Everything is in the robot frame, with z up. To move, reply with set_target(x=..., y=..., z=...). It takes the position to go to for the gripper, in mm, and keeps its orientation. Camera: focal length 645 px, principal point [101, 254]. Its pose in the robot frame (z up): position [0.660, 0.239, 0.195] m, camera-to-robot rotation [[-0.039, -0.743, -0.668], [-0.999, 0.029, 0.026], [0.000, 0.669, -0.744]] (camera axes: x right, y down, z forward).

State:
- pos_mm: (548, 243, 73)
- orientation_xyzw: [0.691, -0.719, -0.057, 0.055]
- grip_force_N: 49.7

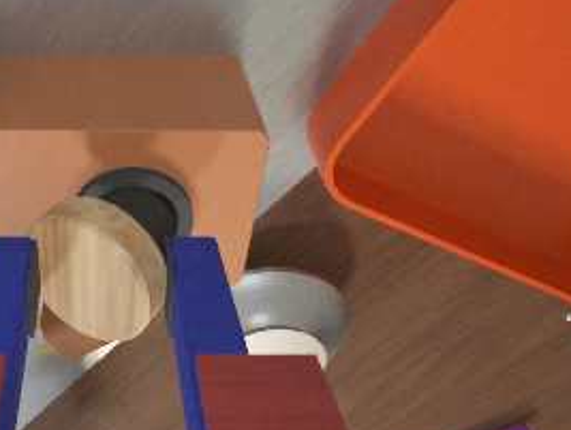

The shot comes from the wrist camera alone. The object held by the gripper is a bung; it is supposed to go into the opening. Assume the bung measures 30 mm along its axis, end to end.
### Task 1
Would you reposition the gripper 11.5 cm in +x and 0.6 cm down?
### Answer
set_target(x=663, y=243, z=67)
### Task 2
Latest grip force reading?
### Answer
49.7 N
